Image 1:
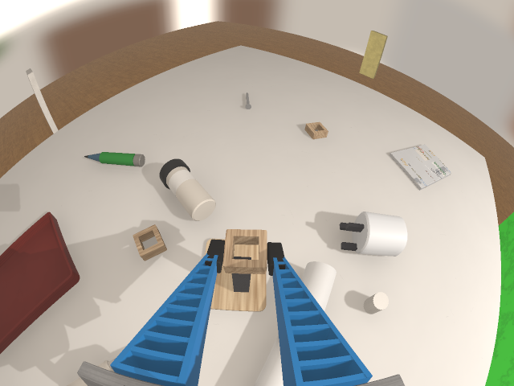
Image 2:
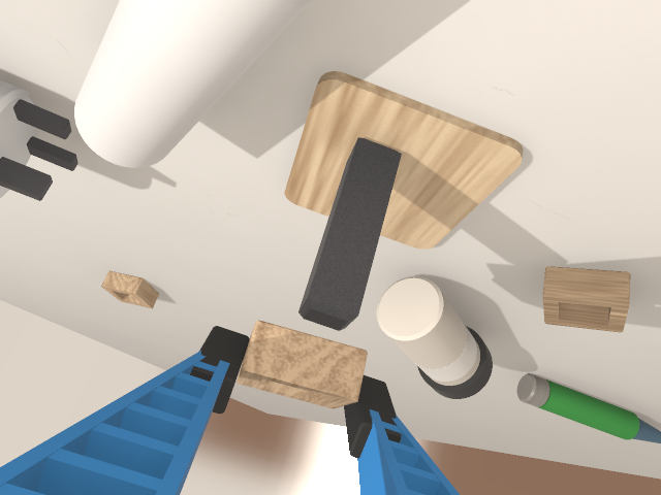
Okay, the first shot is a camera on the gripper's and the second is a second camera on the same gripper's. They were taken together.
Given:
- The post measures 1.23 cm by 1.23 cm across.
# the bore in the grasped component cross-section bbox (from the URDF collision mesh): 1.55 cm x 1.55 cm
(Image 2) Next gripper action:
Tilt the grasped component's back end 2.9 degrees left and 2.3 degrees towards the camera, pivoting on its leading end. Move the grasped component 3.1 mm right and 3.4 mm towards the camera. Then slide it straight on.
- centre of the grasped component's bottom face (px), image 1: (246, 255)
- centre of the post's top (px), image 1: (241, 264)
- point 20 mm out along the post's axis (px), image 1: (241, 251)
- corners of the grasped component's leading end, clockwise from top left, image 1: (228, 237), (266, 238), (266, 274), (224, 273)
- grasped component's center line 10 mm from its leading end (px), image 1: (245, 248)
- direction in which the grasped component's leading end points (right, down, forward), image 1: [-0.01, 0.66, 0.76]
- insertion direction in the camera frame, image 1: [-0.06, 0.63, 0.78]
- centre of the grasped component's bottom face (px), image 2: (304, 345)
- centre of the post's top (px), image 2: (325, 320)
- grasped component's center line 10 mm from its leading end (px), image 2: (293, 387)
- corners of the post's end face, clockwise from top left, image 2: (310, 308), (348, 321), (338, 330), (303, 318)
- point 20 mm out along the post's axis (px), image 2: (300, 404)
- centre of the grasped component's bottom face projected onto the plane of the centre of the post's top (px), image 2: (311, 320)
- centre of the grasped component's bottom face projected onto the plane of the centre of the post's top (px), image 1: (246, 259)
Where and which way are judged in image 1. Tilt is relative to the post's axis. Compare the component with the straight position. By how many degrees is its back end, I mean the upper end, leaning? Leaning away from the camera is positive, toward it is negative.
+1.9°
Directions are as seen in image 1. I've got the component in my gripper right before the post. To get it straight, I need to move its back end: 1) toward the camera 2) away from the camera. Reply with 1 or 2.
1
